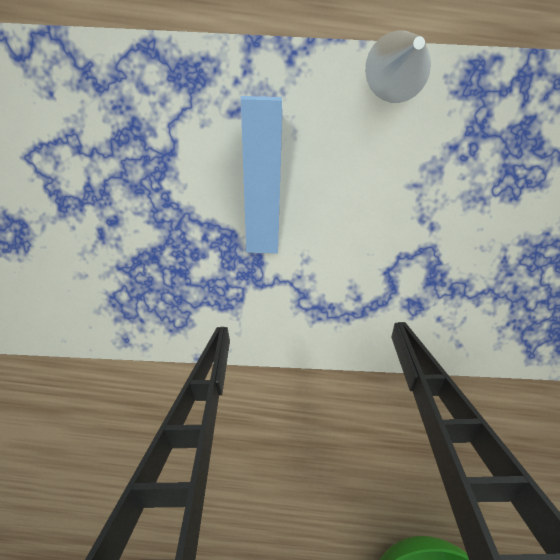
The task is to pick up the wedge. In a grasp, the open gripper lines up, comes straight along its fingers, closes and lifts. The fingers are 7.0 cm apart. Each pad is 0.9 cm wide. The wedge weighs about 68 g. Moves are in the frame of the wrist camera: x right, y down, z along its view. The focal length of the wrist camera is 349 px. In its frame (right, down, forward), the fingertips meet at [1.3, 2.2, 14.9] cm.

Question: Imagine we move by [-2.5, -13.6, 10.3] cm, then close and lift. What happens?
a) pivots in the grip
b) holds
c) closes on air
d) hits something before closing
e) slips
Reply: b
